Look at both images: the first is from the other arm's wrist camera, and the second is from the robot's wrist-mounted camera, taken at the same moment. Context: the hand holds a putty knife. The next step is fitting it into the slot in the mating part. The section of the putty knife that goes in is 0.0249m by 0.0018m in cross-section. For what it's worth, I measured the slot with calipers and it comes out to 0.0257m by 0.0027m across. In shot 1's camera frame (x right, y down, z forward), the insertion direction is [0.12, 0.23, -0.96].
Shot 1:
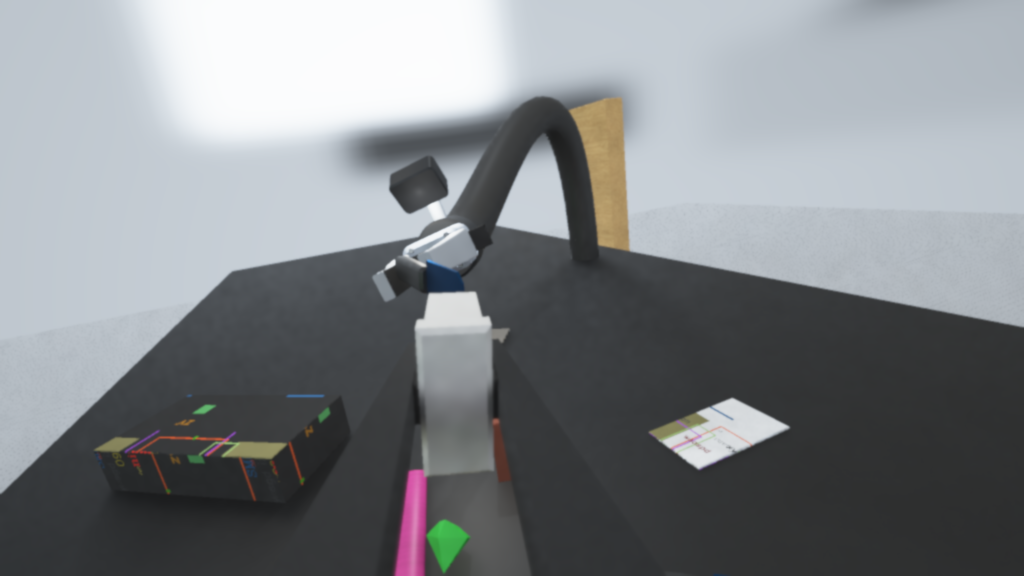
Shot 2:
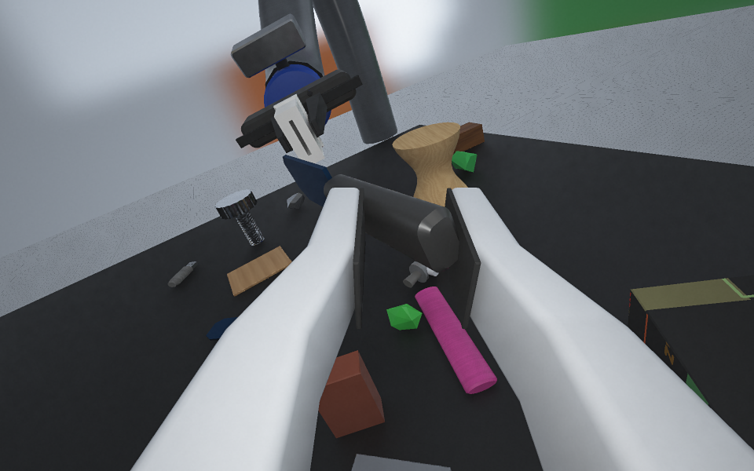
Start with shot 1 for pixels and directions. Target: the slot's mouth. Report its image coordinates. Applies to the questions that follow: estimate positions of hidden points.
(454, 346)

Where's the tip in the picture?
(463, 298)

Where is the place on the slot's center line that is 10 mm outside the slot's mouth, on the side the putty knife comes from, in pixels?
(454, 337)

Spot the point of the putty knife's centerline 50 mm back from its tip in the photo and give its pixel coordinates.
(431, 281)

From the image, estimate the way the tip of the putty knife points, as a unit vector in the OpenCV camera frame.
[0.47, 0.19, -0.86]

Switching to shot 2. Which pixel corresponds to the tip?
(292, 175)

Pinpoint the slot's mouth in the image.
(300, 138)

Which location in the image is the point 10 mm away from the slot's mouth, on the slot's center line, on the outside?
(300, 141)

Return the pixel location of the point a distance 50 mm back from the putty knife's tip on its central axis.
(334, 194)

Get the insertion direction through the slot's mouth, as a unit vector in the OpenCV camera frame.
[-0.20, -0.47, 0.86]

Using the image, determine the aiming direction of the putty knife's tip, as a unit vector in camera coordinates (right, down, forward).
[-0.52, -0.28, 0.81]

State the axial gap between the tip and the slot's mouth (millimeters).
69.4 mm

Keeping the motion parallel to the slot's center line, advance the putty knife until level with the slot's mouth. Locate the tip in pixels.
(293, 142)

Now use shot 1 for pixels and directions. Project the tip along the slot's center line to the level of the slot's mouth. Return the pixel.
(470, 345)

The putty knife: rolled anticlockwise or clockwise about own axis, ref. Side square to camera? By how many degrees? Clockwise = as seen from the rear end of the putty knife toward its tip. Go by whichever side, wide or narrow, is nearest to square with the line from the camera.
clockwise, 31.3 deg

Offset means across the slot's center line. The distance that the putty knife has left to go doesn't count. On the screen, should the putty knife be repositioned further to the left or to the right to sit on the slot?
It should be repositioned further to the left.

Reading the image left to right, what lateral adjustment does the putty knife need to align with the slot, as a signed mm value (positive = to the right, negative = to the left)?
-5.6 mm

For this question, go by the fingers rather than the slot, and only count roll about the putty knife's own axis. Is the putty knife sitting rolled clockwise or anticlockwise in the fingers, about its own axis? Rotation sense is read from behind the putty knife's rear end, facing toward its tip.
anticlockwise

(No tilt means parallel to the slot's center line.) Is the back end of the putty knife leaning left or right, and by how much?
Left, 21.4°

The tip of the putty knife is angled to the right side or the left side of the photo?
It is angled to the right side.

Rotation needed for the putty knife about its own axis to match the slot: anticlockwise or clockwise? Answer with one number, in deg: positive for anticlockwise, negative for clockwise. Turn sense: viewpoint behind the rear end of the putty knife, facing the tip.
-0.4

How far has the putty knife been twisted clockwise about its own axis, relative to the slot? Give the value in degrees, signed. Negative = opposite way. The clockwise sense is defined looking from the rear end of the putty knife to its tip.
-0.4

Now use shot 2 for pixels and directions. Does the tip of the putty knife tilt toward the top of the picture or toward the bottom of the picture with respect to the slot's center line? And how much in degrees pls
down, 8.1 deg

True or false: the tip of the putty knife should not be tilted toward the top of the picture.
False
